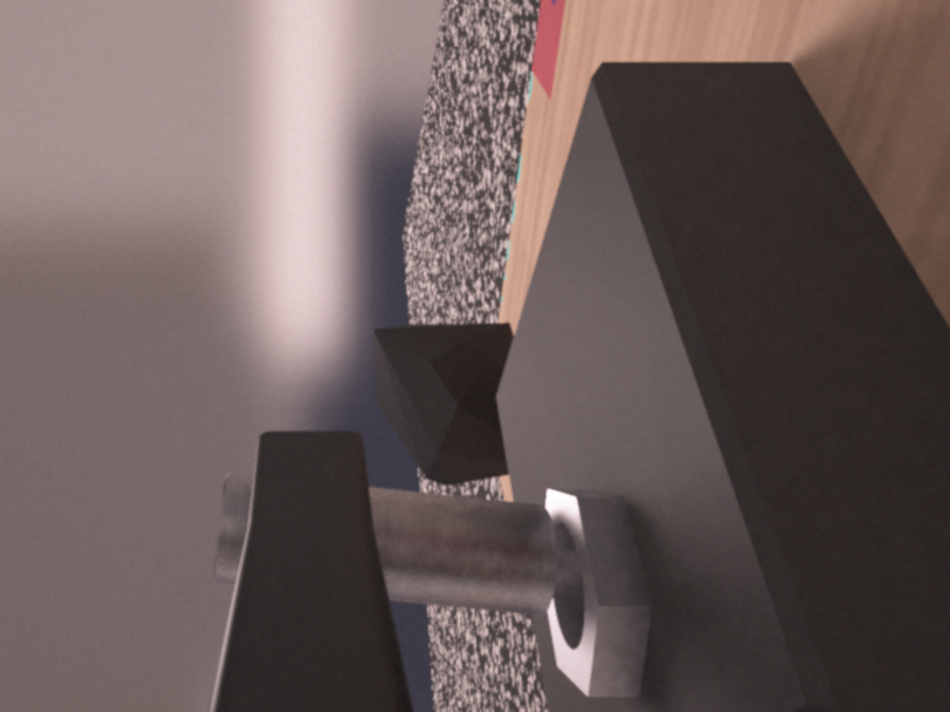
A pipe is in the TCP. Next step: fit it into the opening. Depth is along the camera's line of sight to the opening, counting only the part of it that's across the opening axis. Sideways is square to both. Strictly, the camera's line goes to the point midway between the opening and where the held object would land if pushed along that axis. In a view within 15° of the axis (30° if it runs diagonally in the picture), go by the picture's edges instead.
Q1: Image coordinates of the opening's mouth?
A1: [566, 584]
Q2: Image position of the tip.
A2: [540, 559]
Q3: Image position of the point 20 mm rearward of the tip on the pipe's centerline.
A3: [410, 545]
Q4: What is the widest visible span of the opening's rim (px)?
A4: 127
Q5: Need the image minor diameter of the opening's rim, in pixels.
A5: 32
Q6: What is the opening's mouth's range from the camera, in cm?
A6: 14.3 cm
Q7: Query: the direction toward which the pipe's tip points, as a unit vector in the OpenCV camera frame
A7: [0.99, 0.11, 0.02]
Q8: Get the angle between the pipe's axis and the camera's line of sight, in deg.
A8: 73
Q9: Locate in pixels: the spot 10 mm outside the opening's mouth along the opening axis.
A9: [497, 584]
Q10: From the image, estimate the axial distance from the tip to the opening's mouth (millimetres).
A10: 2.4
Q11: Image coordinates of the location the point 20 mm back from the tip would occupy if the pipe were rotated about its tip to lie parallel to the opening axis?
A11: [408, 559]
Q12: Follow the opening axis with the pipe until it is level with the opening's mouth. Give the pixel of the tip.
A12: [556, 559]
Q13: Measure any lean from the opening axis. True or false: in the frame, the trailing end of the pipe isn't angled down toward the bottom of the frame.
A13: True
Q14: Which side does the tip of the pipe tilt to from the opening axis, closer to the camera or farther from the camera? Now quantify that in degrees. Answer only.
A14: 3° farther
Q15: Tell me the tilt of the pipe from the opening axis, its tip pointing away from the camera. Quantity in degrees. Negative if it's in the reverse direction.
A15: +3
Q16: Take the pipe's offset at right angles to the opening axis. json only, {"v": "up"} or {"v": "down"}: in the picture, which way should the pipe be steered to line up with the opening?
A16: {"v": "down"}
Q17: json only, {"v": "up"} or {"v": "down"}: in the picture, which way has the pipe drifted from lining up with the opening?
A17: {"v": "up"}
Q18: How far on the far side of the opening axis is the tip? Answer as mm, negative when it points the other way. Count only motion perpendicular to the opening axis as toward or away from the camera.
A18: +4.3
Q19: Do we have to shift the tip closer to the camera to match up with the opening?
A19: yes
